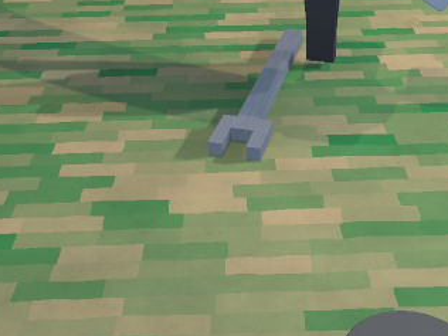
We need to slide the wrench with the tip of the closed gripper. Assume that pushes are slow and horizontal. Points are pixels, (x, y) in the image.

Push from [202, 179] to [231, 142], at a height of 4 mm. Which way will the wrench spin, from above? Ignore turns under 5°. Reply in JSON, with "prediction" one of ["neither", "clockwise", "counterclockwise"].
{"prediction": "neither"}
